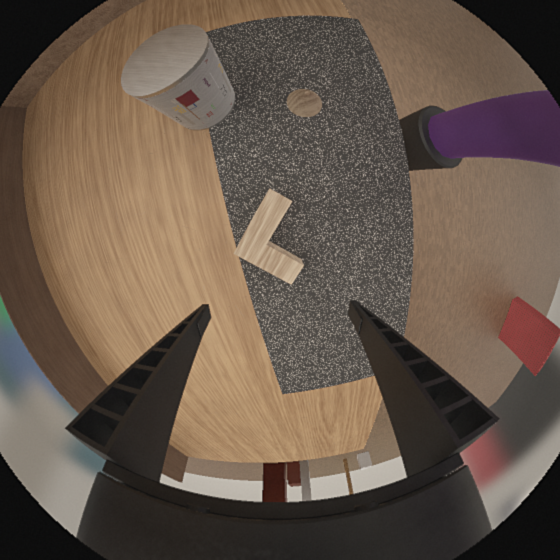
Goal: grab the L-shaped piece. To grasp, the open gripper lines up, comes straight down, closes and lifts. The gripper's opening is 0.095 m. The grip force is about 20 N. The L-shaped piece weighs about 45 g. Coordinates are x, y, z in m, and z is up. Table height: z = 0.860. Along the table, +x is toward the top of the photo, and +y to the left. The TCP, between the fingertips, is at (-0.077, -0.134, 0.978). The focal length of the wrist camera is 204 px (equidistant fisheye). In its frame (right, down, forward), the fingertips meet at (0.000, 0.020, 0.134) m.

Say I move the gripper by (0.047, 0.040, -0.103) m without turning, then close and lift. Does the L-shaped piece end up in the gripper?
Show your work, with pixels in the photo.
Open fingertips: (200, 223) and (286, 218)
Their height above the table: 0.015 m
Way in: clear.
The fingers overlap it by 0.008 m from their tips.
Width at the pads: 0.027 m
Once gripped, the pads press on it about 5° from head-on.
Weight: about 45 g
Center of mass: (268, 239), 0.024 m horizontally from the middle of where it's gripped
The pads can hold that.
Answer: Yes.

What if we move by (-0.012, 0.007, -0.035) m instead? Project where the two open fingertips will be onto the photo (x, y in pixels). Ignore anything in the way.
(216, 301) and (326, 298)

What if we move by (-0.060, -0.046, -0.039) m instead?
(277, 342) and (368, 335)
